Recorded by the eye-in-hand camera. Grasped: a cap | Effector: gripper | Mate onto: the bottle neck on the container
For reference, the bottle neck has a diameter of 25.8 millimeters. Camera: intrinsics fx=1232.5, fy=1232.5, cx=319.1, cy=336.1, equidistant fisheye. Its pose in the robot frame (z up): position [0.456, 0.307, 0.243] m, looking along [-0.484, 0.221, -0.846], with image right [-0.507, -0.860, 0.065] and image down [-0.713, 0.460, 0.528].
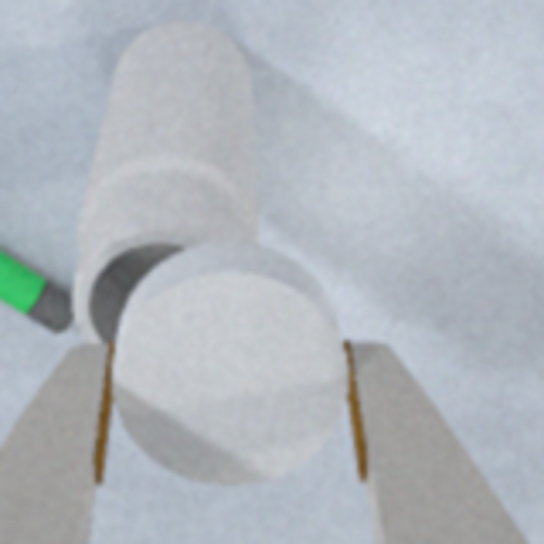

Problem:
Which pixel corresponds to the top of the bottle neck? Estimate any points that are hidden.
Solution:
(161, 308)

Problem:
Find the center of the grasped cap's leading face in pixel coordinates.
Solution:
(229, 346)

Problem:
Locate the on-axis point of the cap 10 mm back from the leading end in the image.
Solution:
(230, 379)

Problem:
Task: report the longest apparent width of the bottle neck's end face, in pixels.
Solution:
172 px

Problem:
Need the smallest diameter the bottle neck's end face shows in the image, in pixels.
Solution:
148 px

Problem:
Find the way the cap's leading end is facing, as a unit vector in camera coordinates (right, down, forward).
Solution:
[-0.07, -0.41, 0.91]

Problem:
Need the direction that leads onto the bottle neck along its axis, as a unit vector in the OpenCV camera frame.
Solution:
[-0.07, -0.53, 0.85]

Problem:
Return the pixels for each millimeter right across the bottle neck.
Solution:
7.0

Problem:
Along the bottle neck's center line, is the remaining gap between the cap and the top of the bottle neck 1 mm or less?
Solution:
No

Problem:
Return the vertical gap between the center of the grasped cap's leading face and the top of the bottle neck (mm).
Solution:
14 mm

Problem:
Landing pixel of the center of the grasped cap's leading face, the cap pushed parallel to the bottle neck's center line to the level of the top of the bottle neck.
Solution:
(229, 294)

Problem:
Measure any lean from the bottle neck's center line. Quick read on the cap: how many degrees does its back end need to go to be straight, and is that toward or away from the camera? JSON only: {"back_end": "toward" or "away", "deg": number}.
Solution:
{"back_end": "away", "deg": 8}

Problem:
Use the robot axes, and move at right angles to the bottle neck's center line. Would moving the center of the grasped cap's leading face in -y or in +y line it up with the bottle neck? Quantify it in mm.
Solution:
+y, 9 mm

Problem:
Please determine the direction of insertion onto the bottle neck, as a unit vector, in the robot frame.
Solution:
[0.00, 0.00, -1.00]

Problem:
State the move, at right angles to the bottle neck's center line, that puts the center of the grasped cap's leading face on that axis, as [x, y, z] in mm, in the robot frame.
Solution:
[3.3, 9.4, 0.0]

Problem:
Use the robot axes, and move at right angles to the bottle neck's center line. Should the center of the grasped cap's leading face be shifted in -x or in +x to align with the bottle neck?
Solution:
+x

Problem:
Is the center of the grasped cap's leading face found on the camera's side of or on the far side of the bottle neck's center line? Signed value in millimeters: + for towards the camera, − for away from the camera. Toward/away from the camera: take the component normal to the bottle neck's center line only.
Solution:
3

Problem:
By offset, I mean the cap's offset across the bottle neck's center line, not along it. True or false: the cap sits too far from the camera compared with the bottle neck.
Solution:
False
